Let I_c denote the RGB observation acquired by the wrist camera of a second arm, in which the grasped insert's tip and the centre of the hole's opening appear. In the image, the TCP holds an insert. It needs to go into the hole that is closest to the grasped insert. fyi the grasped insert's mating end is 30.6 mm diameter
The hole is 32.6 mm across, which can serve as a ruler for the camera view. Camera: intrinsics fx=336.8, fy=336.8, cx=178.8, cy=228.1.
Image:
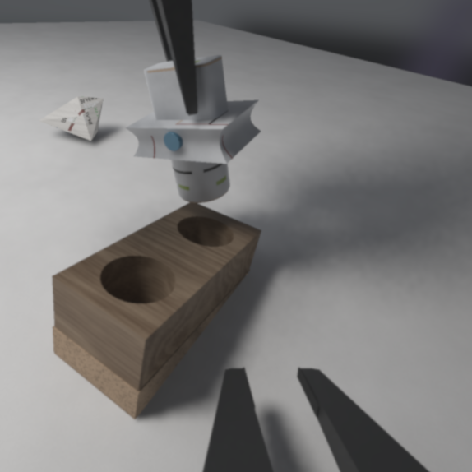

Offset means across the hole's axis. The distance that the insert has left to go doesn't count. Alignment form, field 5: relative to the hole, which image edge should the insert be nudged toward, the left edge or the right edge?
Right edge
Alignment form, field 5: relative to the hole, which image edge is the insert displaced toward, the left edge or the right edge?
Left edge
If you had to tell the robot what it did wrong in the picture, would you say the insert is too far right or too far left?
I'd say it's too far left.
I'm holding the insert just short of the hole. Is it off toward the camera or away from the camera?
It's off away from the camera.
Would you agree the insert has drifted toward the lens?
No
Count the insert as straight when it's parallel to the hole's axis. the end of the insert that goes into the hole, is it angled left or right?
right
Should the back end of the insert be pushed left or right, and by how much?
Right, 19°
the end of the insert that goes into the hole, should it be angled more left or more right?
left
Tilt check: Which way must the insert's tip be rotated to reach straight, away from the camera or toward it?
The tip must be rotated 7° toward the camera.
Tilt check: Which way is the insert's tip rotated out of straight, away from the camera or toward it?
The tip is rotated 7° away from the camera.
